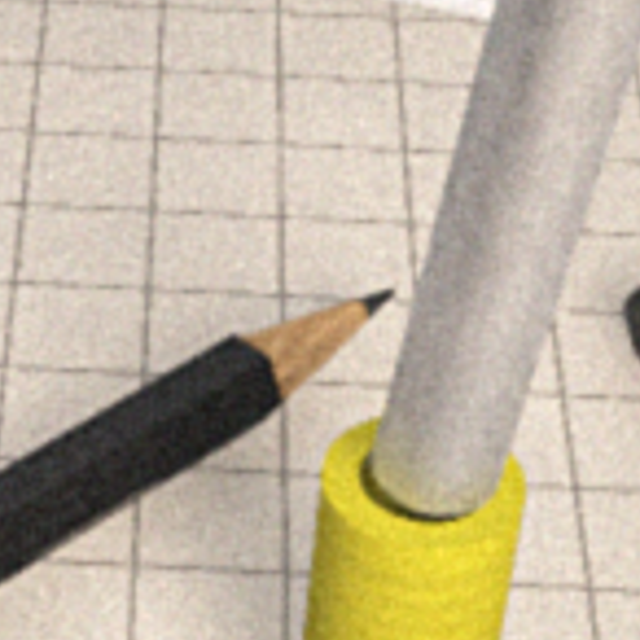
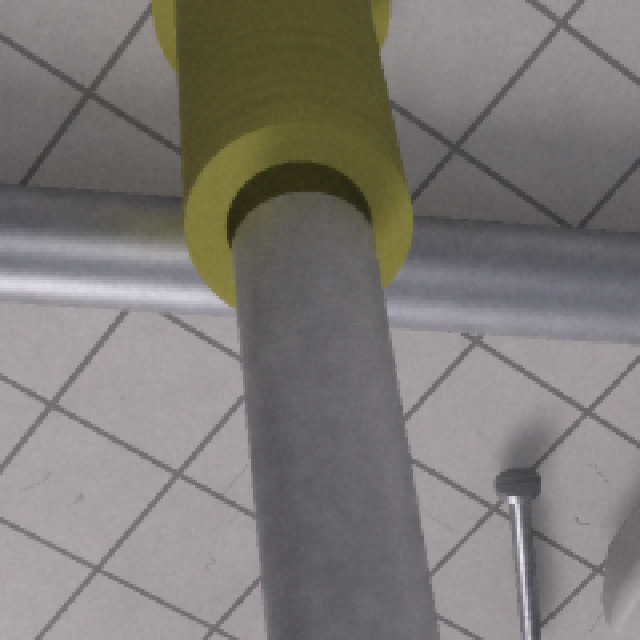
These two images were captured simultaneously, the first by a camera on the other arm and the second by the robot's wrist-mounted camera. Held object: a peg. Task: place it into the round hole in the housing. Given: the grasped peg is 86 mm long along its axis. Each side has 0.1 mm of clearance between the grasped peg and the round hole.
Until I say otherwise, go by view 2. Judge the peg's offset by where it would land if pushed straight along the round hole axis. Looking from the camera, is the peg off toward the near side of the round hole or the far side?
Far side
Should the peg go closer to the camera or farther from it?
Closer
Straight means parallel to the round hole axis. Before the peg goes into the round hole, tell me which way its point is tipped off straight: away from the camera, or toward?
Toward
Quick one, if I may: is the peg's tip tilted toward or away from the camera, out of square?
Toward
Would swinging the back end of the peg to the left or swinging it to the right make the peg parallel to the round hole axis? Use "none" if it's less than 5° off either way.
none
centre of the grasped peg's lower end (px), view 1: [435, 467]
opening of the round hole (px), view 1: [423, 479]
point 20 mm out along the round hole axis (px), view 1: [451, 290]
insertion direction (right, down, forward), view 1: [-0.03, 0.77, 0.64]
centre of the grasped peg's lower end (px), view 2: [303, 251]
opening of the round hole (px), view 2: [299, 227]
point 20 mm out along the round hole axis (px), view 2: [317, 375]
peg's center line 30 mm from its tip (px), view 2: [339, 534]
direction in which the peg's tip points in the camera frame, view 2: [-0.12, -0.75, 0.65]
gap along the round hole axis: 1.9 mm
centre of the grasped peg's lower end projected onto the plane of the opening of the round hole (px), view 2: [301, 238]
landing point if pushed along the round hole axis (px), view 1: [432, 484]
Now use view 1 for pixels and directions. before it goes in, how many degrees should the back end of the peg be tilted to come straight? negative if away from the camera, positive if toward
-5°
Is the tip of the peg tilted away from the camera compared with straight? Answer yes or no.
yes
